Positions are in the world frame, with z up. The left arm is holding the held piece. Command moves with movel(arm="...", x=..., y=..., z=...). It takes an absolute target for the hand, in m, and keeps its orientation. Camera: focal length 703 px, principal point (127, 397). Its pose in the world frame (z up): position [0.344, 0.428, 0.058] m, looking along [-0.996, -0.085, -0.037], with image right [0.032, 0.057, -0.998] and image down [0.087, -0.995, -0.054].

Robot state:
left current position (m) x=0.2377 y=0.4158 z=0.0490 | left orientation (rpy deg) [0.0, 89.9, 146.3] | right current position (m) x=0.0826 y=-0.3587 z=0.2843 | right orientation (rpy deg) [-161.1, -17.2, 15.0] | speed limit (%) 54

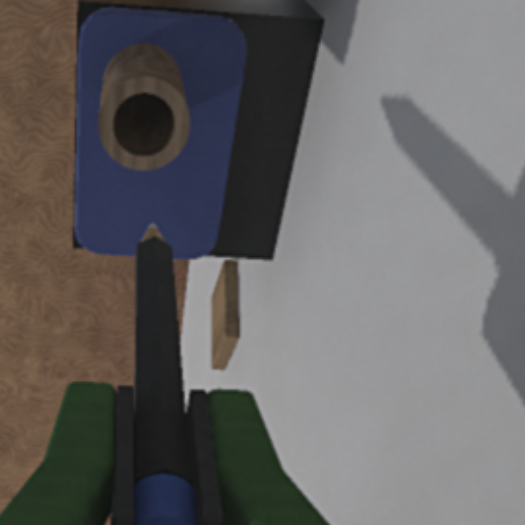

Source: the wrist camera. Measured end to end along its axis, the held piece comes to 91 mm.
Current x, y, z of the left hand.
x=0.2377 y=0.4158 z=0.0490
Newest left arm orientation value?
[0.0, 89.9, 146.3]
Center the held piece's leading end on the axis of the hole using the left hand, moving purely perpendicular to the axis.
movel(arm="left", x=0.2436, y=0.4246, z=0.0513)
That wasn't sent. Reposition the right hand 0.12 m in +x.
movel(arm="right", x=0.2026, y=-0.3587, z=0.2843)
